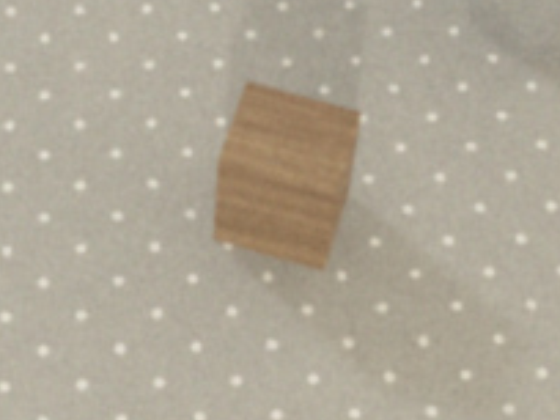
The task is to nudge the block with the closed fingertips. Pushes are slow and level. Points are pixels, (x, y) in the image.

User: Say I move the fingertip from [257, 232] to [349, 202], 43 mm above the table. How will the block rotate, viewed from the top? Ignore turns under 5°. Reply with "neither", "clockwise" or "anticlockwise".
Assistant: anticlockwise
